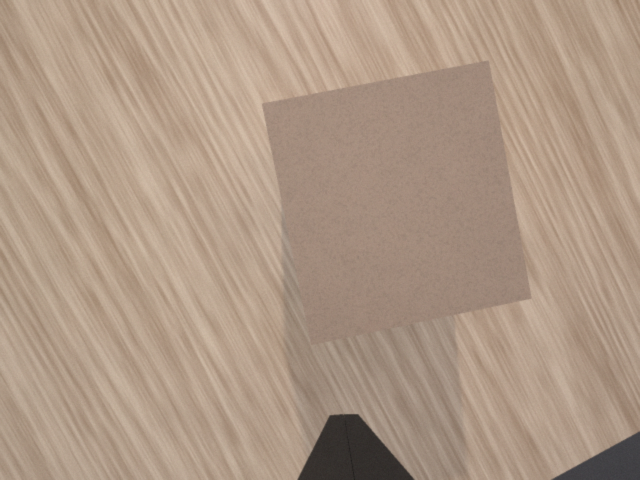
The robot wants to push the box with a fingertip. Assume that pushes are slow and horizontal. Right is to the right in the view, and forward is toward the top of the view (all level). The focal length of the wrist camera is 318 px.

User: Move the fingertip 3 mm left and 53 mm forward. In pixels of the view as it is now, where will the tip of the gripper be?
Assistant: (335, 262)

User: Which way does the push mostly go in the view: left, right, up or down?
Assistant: up

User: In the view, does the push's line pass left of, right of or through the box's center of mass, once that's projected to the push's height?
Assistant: Left of it

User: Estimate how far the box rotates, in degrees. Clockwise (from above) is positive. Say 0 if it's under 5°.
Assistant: 16
